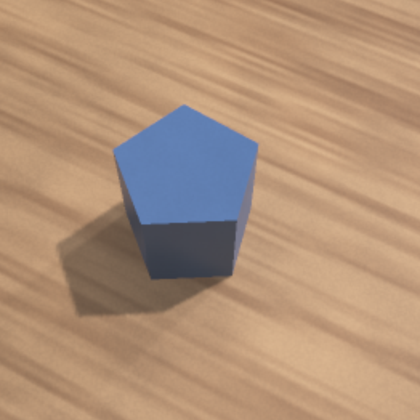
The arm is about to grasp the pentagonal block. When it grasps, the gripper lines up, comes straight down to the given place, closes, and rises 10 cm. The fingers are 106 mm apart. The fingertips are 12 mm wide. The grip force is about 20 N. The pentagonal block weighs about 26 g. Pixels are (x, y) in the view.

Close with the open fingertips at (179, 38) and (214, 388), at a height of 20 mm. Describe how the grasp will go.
It's held firmly, and lifts cleanly.
